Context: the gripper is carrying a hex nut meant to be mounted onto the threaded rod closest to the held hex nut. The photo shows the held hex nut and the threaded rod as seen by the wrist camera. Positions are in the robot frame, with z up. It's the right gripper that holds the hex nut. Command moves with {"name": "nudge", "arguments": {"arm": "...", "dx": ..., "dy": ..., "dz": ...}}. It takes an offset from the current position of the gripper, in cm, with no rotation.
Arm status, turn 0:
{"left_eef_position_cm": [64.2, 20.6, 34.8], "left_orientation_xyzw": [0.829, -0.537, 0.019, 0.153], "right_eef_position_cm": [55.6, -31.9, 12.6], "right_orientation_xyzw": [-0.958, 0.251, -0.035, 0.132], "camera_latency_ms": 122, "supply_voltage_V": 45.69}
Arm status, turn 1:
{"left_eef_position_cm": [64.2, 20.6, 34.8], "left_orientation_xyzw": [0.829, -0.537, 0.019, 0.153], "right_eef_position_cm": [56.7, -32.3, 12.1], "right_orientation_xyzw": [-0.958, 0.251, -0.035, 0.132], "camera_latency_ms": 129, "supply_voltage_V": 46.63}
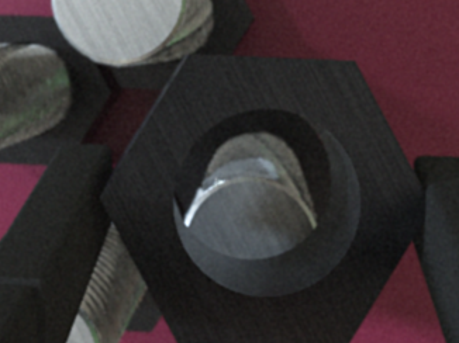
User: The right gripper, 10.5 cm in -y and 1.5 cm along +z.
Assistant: {"name": "nudge", "arguments": {"arm": "right", "dx": 0.0, "dy": -10.5, "dz": 1.5}}
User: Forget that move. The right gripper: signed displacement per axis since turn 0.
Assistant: [1.1, -0.4, -0.5]
